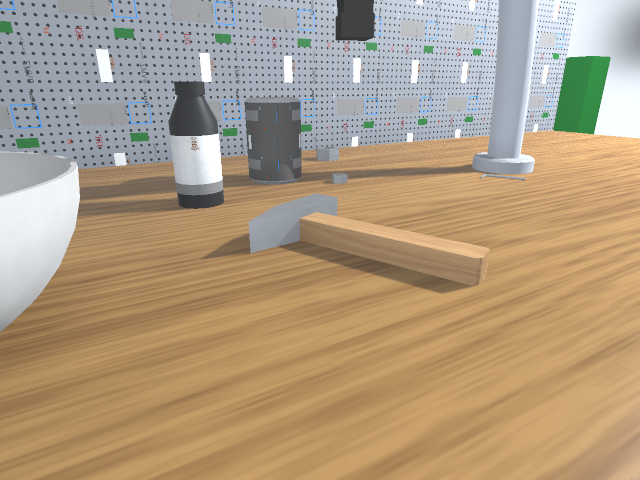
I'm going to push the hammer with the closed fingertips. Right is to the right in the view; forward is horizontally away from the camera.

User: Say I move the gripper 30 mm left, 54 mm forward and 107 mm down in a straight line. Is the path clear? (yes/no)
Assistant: yes
